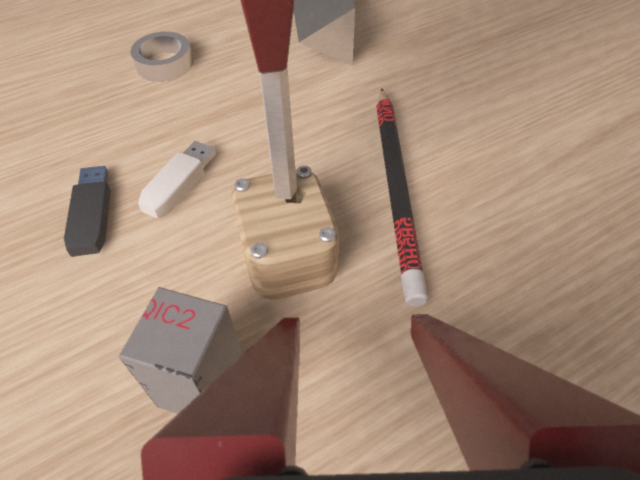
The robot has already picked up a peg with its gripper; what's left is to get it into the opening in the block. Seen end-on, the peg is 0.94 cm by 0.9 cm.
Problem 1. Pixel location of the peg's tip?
(284, 191)
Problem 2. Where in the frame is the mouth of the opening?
(294, 195)
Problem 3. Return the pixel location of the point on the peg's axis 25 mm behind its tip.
(279, 143)
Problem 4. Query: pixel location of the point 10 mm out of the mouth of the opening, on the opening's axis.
(292, 178)
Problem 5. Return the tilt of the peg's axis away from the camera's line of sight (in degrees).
44
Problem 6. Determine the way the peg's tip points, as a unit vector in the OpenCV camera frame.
[0.02, 0.63, 0.78]
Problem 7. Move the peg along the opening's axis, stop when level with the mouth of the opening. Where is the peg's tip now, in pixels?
(285, 193)
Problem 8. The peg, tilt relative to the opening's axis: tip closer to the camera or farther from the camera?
Closer
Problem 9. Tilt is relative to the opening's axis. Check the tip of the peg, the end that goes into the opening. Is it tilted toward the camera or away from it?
Toward the camera
